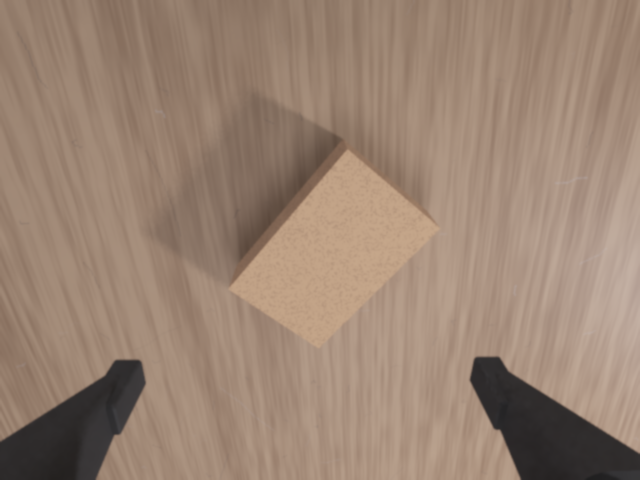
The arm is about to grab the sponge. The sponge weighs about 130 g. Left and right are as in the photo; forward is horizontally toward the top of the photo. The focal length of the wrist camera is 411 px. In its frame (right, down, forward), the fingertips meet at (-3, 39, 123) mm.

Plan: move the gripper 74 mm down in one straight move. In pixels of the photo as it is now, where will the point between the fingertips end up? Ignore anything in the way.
(309, 259)

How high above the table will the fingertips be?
45 mm

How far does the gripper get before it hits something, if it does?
All the way

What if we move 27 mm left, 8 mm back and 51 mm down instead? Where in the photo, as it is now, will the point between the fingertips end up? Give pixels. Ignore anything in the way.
(245, 302)

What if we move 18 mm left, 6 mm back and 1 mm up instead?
(249, 390)

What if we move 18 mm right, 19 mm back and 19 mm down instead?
(359, 373)

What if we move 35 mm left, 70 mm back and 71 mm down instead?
(244, 382)
